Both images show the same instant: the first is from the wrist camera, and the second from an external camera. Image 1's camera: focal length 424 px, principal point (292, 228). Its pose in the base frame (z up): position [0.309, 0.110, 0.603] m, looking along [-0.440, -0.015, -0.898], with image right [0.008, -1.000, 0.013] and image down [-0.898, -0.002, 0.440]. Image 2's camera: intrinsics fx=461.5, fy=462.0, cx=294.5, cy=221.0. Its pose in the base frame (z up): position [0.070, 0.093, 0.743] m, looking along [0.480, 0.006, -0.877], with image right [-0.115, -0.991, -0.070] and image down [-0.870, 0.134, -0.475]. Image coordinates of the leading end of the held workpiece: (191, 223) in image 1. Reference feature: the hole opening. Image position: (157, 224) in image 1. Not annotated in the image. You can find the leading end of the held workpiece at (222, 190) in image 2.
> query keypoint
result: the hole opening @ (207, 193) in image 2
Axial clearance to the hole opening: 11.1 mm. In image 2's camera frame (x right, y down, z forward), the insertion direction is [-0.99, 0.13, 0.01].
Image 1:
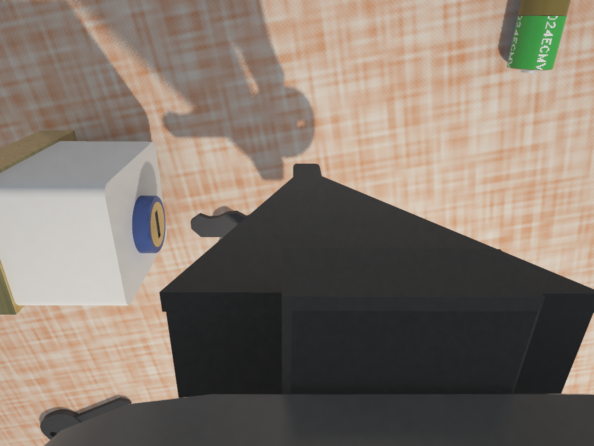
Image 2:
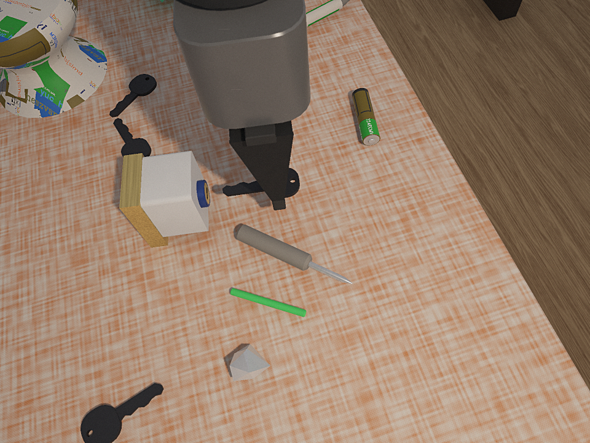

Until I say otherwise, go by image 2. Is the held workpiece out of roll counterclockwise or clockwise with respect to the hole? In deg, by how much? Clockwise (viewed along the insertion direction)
0.0°
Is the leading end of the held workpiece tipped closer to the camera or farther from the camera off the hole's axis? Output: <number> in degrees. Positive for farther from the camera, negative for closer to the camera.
-0.2
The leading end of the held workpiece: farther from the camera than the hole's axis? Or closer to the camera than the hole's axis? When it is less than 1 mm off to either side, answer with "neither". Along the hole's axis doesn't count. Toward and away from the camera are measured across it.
neither
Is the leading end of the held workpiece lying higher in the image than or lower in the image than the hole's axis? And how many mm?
0 mm
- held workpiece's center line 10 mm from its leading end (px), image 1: (221, 223)
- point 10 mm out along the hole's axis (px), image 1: (188, 224)
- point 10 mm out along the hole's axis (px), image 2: (221, 191)
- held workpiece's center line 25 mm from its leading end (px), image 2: (258, 185)
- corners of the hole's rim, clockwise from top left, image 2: (206, 186), (207, 188), (207, 200), (206, 198)
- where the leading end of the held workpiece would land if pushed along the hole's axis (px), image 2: (207, 193)
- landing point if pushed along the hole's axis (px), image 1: (157, 223)
